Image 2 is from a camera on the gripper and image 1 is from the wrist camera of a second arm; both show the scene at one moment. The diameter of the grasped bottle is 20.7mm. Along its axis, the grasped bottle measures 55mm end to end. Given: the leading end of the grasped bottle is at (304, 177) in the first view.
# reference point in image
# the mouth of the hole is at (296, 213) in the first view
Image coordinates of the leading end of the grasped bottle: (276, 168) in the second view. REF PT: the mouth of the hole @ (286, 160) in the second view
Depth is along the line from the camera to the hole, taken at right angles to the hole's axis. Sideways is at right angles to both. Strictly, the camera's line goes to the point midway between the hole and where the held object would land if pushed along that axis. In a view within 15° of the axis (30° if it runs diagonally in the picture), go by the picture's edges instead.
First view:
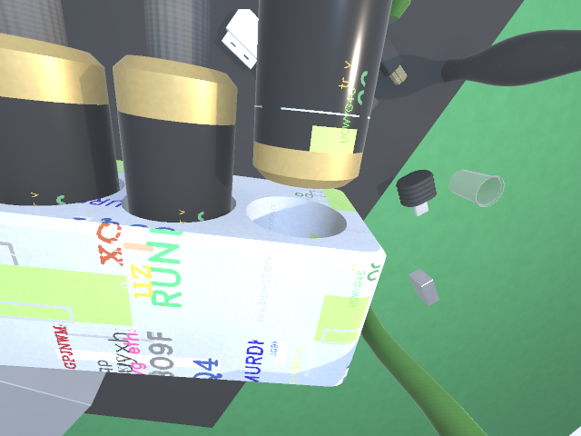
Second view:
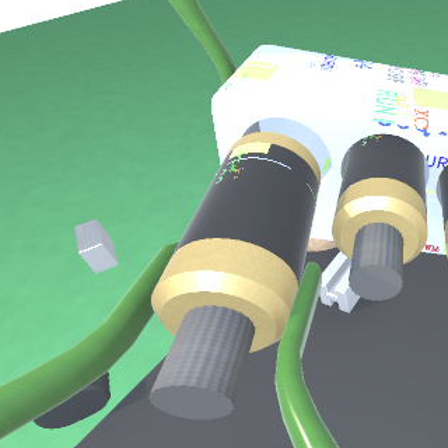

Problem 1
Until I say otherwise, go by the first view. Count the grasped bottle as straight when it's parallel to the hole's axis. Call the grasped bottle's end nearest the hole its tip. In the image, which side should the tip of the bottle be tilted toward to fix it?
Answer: Left
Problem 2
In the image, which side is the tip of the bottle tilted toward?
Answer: Right
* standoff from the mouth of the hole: 9.5 mm
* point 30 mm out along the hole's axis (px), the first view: (321, 63)
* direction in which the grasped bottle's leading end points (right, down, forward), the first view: [-0.09, 0.92, 0.37]
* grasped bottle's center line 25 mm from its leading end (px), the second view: (249, 244)
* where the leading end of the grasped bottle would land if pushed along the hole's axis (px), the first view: (297, 220)
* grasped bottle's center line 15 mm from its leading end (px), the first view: (313, 94)
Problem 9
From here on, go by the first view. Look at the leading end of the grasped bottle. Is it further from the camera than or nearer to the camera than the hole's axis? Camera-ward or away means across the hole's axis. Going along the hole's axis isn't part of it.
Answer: nearer
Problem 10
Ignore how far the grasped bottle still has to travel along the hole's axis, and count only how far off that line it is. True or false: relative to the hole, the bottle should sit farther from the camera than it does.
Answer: True
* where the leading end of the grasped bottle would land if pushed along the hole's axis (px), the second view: (286, 147)
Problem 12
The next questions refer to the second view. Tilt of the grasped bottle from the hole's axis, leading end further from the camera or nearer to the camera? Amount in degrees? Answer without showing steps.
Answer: 0 deg
